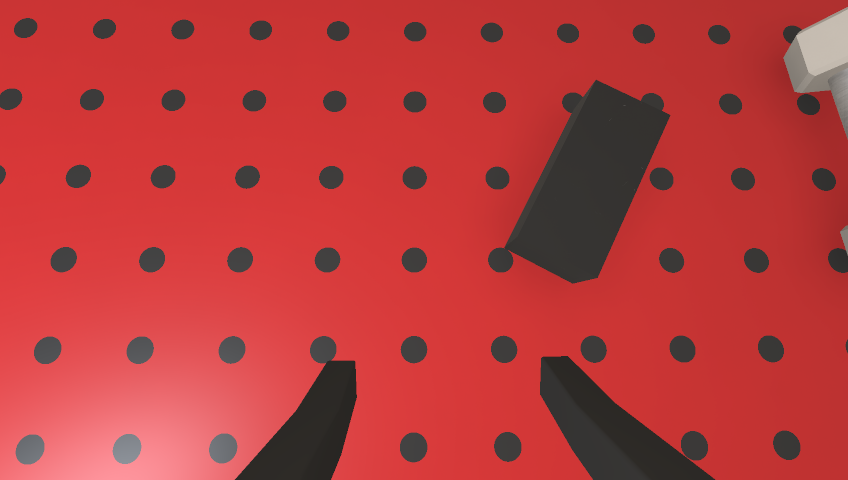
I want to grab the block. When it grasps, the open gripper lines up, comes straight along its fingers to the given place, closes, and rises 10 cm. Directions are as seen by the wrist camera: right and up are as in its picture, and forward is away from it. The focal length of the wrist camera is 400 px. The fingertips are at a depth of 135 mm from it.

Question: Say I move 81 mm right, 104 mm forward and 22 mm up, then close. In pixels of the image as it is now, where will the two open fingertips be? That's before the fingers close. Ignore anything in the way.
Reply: (521, 282) and (625, 280)

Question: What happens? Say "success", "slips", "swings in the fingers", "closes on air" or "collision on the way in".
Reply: slips

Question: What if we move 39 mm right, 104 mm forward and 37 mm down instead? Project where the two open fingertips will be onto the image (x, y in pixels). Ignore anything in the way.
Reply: (451, 380) and (554, 378)

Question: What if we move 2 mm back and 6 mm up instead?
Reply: (355, 362) and (542, 359)

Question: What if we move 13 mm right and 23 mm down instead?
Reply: (394, 447) and (578, 443)

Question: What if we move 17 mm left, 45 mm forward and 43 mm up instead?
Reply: (334, 248) and (472, 246)

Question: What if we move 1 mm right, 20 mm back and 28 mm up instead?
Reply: (348, 306) and (565, 302)

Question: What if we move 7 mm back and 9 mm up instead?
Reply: (352, 359) and (546, 355)

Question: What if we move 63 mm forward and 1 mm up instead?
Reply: (377, 333) and (503, 331)
